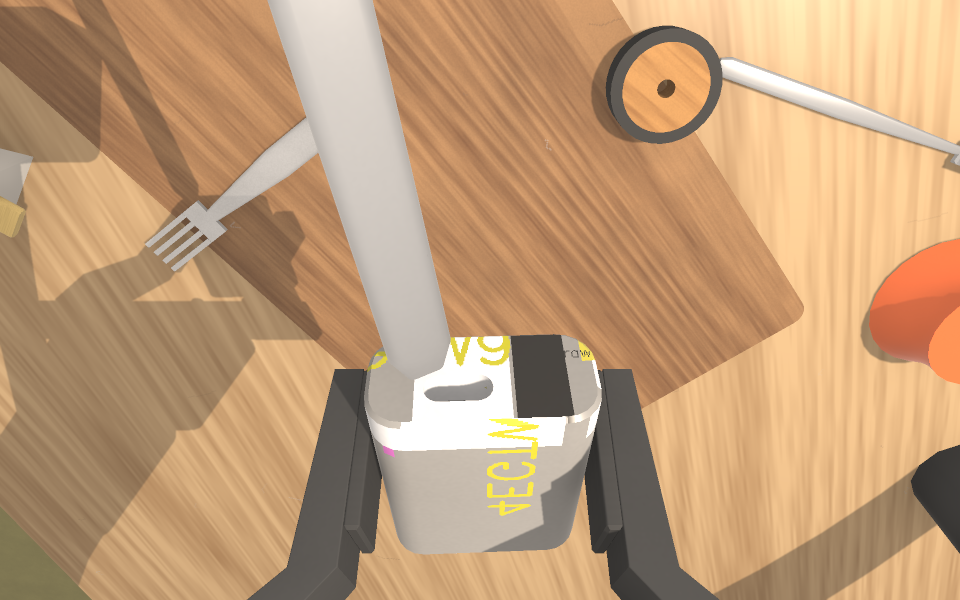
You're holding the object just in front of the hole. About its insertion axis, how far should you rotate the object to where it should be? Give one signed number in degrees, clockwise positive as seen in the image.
+22.3°
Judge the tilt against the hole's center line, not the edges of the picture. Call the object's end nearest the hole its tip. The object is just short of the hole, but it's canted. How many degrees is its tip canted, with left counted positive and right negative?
-6.6°
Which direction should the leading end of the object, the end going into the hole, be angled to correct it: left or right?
left
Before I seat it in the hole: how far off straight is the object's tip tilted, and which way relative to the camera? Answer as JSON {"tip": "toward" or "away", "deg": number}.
{"tip": "toward", "deg": 5.9}
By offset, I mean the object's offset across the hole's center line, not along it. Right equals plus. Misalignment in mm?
-4.2 mm
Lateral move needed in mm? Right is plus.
4.2 mm
